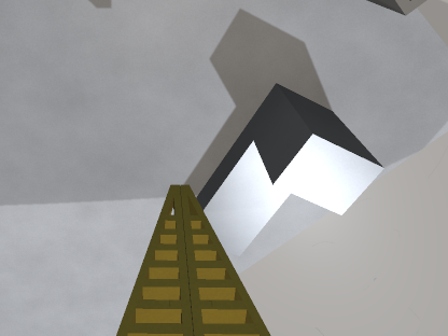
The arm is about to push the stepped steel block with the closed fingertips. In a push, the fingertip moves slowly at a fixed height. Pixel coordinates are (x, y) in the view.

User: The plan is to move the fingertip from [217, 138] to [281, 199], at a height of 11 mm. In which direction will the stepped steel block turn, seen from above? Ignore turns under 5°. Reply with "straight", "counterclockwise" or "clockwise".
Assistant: counterclockwise
